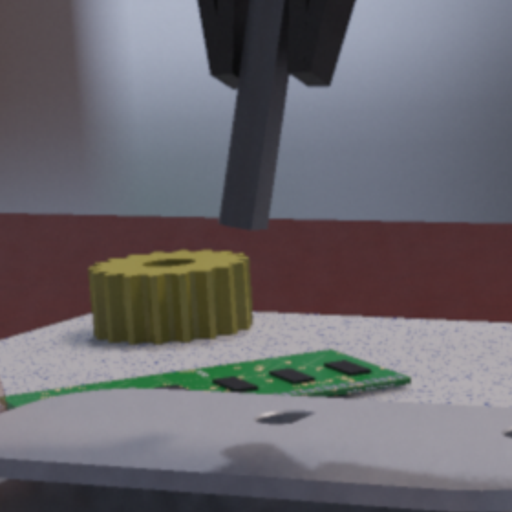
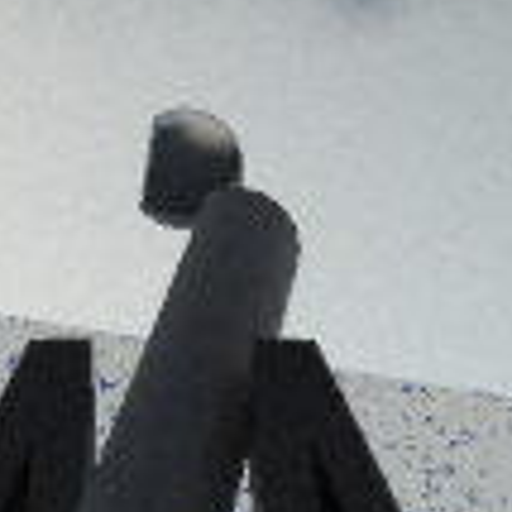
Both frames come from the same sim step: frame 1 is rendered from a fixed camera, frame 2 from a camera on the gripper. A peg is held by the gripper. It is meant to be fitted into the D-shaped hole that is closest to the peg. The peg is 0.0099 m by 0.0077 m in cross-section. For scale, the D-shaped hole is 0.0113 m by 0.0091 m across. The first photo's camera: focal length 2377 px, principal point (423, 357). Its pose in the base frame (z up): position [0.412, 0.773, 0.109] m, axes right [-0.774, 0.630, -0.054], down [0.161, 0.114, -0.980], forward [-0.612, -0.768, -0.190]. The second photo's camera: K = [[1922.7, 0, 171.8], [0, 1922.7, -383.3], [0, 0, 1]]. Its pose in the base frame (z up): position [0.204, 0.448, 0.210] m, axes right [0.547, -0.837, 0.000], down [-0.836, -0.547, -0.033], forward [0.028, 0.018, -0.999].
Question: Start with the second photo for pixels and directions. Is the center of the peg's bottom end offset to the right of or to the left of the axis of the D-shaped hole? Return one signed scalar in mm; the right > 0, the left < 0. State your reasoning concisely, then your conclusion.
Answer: Leading end at (240, 245), D-shaped hole at (184, 168)
Gap along the axis ≈ 35.9 mm
Pushed straight in, it lands at (227, 140)
Its miss has a component of 43.3 px to the right
Scale that way ≈ 9.98 px/mm
Offset = 43.3 / 9.98 = 4.3 mm
Answer: 4.3
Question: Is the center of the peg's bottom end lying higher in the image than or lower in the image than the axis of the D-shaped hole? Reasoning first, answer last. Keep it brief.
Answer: Leading end at (240, 245), D-shaped hole at (184, 168)
Gap along the axis ≈ 35.9 mm
Pushed straight in, it lands at (227, 140)
Its miss has a component of 28.2 px toward the top of the picture
Scale that way ≈ 10.07 px/mm
Offset = 28.2 / 10.07 = 2.8 mm
Answer: Higher
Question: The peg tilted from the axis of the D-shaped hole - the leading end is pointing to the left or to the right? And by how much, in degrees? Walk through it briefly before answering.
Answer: Leading end at (240, 245)
30 mm back along its center line: (177, 431)
If it were straight, that would be at (256, 378)
The difference has a component of 79.1 px to the left
At about 15.12 px/mm, that's 79.1 / 15.12 = 5.2 mm
Its back end leans asin(5.2 / 30) = 10° that way, so its leading end points to the right
Answer: 10° right
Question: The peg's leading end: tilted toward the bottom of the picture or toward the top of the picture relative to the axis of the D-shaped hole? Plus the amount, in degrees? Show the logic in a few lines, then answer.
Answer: Leading end at (240, 245)
30 mm back along its center line: (177, 431)
If it were straight, that would be at (256, 378)
The difference has a component of 56.7 px toward the bottom of the picture
At about 15.32 px/mm, that's 56.7 / 15.32 = 3.7 mm
Its back end leans asin(3.7 / 30) = 7° that way, so its leading end points toward the top of the picture
Answer: 7° up
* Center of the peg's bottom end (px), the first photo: (245, 227)
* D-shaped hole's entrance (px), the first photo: (285, 417)
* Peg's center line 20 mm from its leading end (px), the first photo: (260, 117)
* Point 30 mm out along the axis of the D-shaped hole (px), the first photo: (275, 256)
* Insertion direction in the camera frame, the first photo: [0.05, 0.98, 0.19]
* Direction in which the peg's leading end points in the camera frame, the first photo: [-0.15, 0.98, 0.12]
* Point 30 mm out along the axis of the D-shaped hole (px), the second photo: (186, 258)
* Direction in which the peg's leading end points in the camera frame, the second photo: [0.17, -0.09, 0.98]
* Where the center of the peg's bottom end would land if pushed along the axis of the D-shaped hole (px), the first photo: (258, 420)
